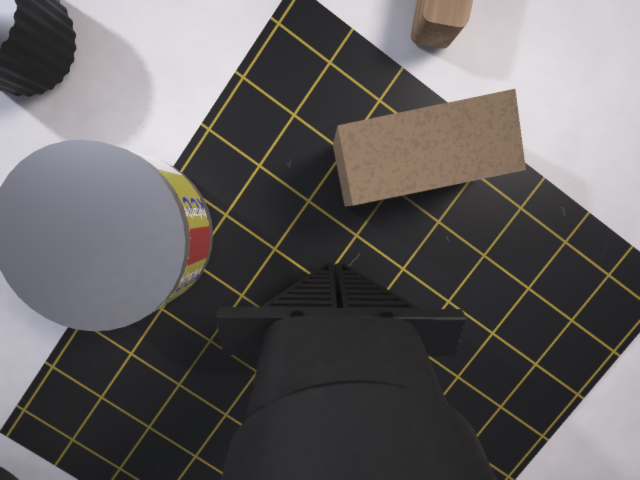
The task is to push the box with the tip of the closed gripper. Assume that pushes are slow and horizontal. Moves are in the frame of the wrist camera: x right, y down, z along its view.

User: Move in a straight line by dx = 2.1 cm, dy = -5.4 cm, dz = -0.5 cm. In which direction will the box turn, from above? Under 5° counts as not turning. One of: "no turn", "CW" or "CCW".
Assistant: CW
